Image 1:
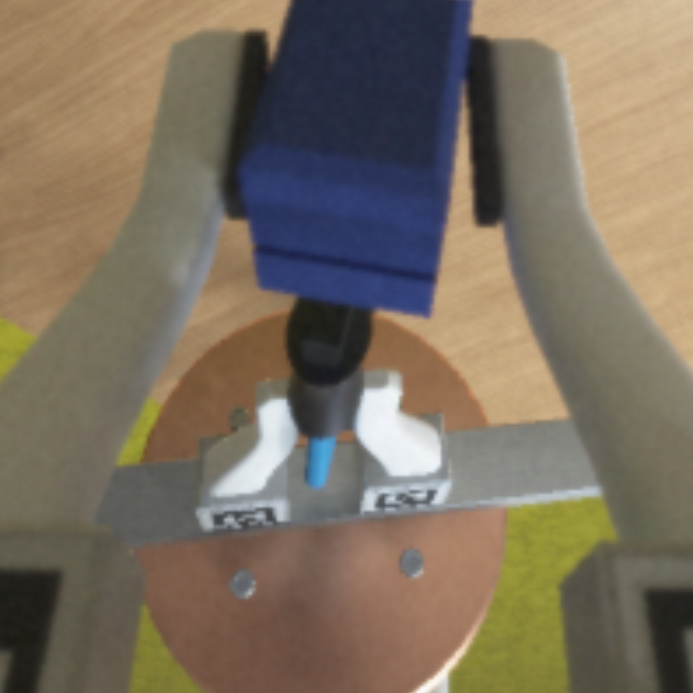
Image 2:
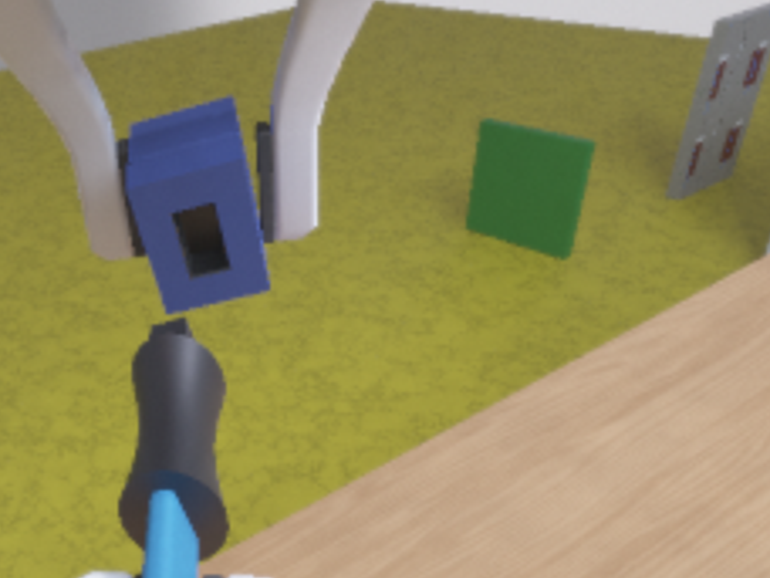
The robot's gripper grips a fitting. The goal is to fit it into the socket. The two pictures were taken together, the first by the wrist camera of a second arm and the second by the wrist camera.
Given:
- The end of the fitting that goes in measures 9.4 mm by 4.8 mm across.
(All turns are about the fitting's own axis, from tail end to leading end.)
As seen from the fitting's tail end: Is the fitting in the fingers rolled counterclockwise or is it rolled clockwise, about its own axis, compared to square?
Counterclockwise
